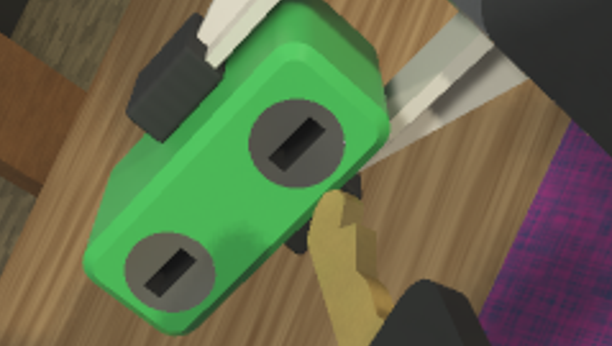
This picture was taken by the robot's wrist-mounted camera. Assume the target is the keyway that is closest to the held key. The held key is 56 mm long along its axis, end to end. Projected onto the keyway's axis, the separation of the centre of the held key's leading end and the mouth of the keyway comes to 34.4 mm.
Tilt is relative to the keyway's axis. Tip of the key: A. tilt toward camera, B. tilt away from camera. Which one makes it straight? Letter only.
B
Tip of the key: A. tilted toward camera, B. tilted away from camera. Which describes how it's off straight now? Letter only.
A
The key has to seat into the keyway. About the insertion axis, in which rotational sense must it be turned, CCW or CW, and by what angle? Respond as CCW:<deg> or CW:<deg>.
CW:14
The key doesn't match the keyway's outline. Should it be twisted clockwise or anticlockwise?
clockwise
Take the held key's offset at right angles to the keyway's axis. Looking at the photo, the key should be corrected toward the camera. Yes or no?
No
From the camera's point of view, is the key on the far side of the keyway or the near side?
The near side
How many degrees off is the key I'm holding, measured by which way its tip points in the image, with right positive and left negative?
-8°
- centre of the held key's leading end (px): (329, 205)
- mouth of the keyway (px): (296, 144)
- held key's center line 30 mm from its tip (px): (376, 339)
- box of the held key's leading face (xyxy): [314, 192, 343, 217]
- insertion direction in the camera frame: [-0.01, -0.48, 0.87]
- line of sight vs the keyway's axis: 23°
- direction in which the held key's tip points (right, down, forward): [-0.15, -0.52, 0.84]
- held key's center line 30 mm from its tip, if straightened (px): (335, 329)
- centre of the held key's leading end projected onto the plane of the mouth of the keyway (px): (323, 106)
